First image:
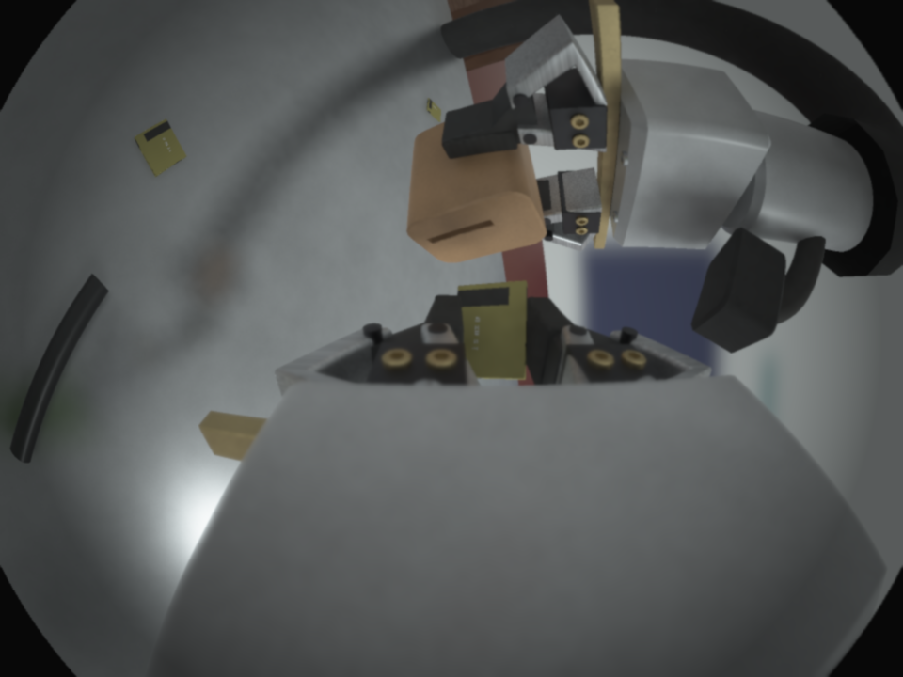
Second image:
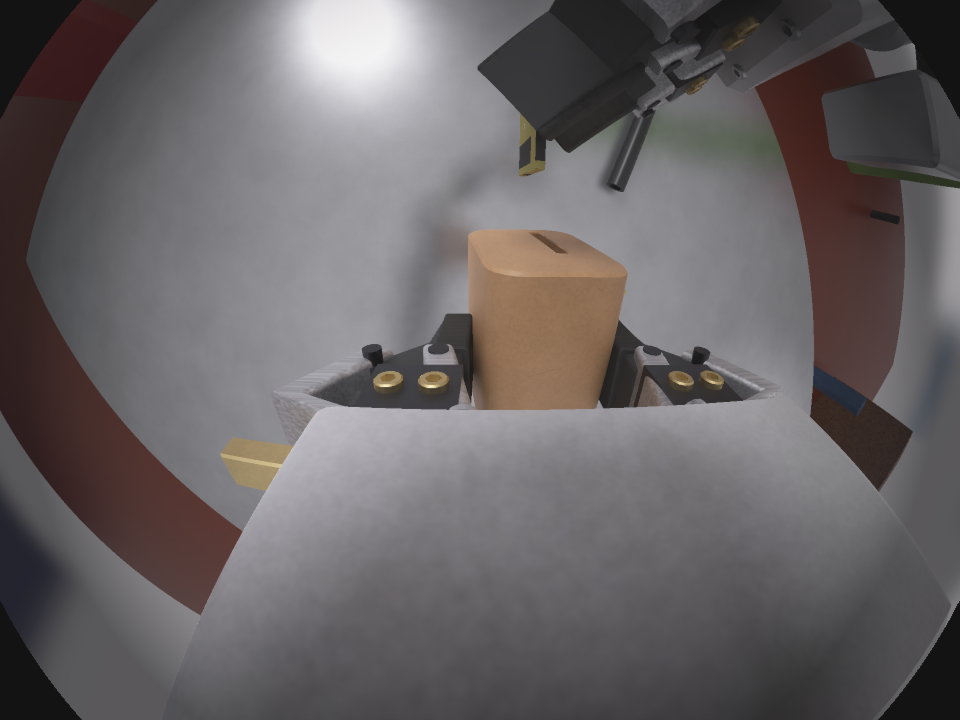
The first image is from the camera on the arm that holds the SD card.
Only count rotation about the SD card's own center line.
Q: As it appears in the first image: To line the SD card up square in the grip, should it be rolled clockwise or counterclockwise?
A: clockwise
